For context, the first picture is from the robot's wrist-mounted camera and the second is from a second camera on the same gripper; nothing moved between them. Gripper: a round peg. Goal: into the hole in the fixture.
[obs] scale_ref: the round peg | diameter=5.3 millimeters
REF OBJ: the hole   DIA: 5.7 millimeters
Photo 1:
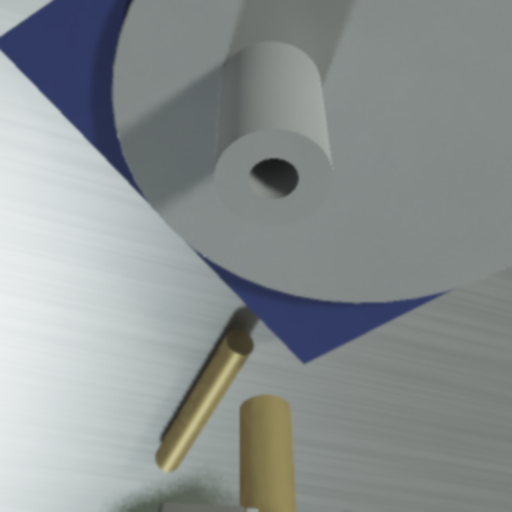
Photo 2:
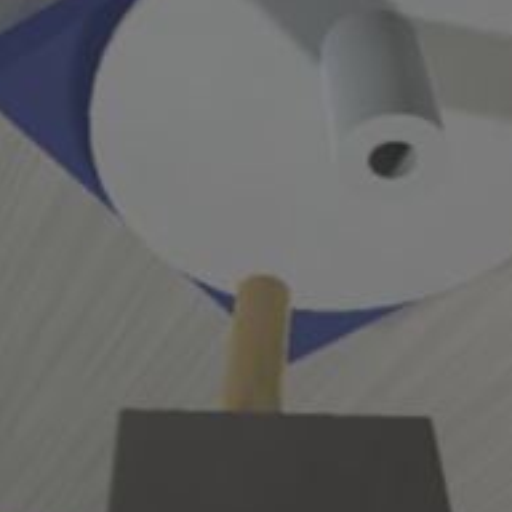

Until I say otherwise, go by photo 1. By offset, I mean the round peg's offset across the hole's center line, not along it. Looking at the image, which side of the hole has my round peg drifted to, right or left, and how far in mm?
Left, 1.6 mm
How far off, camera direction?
15.1 mm too far from the camera.
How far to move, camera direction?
15.1 mm toward the camera.
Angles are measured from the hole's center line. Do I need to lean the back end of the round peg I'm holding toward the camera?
Yes.
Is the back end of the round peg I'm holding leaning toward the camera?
No.
